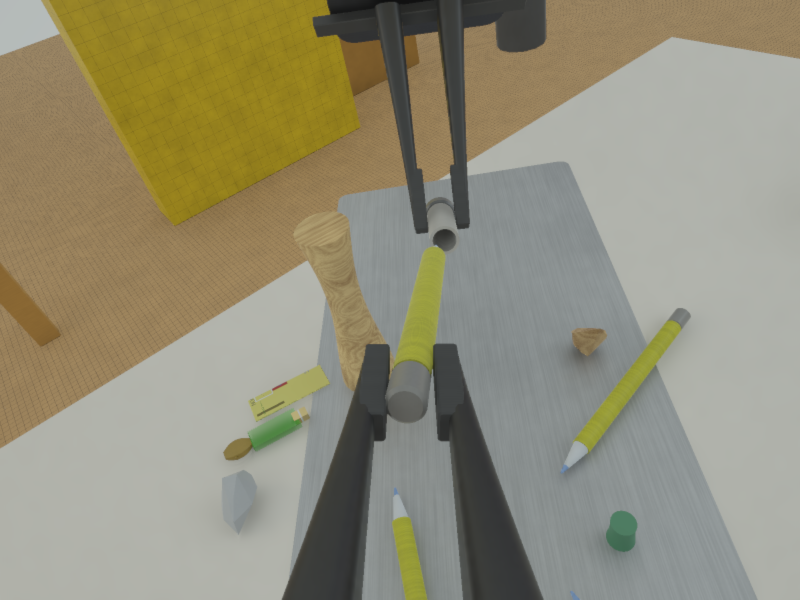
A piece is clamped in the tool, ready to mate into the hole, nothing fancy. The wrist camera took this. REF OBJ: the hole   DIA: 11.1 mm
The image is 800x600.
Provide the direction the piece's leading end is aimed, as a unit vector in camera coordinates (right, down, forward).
[0.11, -0.35, 0.93]
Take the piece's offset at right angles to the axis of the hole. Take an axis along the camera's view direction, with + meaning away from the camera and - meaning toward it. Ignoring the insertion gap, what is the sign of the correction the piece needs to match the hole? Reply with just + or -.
-
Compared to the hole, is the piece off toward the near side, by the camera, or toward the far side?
Toward the far side, 1.4 mm.
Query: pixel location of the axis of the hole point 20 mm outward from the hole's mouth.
[447, 255]
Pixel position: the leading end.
[436, 246]
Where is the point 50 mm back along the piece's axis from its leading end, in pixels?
[429, 279]
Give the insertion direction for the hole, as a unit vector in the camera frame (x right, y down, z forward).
[0.02, -0.42, 0.91]
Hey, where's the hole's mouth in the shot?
[444, 240]
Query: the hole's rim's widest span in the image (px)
24 px
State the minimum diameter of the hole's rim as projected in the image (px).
22 px
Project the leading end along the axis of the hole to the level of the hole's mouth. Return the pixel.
[435, 244]
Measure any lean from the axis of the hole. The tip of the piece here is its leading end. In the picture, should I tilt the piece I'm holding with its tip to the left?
Yes
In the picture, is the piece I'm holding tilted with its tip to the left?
No
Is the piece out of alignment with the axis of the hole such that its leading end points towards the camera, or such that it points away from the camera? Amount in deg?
away, 5°
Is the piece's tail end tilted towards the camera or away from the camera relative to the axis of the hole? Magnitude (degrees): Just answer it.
towards, 5°
